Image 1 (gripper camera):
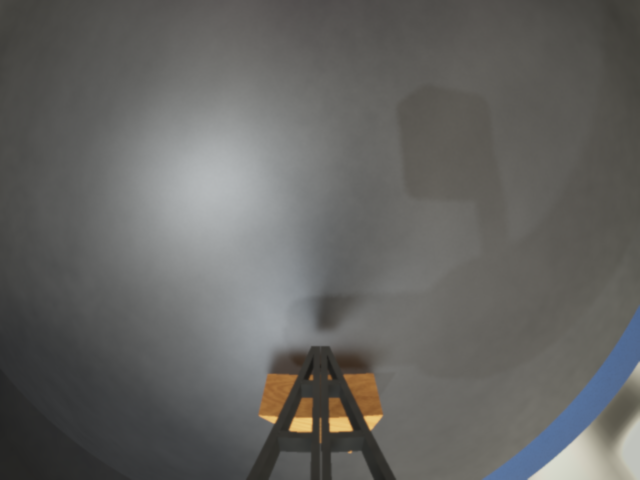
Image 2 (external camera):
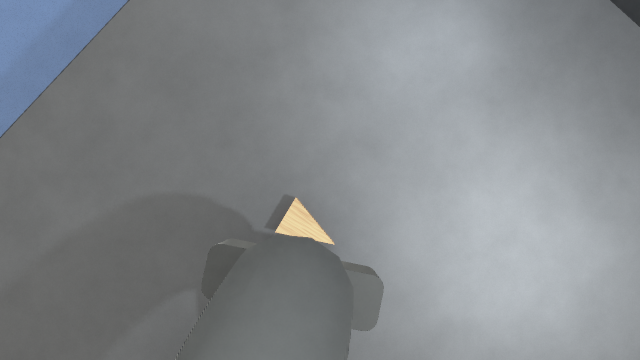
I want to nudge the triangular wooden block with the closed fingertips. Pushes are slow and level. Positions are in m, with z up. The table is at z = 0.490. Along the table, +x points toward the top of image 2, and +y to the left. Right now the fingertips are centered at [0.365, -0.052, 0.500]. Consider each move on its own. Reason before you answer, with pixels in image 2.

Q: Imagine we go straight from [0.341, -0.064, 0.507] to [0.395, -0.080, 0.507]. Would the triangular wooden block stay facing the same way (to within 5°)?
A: Center of mass: [302, 224]
Path: [312, 290] to [331, 230]
Looking along the push, its line passes 0.026 m right of the center of mass.
Pushing on the right turns it counterclockwise.
Answer: No

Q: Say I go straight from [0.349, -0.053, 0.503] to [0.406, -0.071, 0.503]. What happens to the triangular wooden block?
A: Center of mass: [302, 224]
Path: [300, 281] to [321, 218]
Looking along the push, its line passes 0.015 m right of the center of mass.
Pushing on the right turns it counterclockwise.
Answer: It slides, and turns counterclockwise by about 50° (seen from above).

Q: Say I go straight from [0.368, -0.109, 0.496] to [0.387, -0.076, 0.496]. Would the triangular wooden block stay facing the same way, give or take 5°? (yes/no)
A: Center of mass: [302, 224]
Path: [362, 259] to [326, 238]
The line of the push goes through the center of mass.
That leaves almost no lever to turn it.
Answer: yes
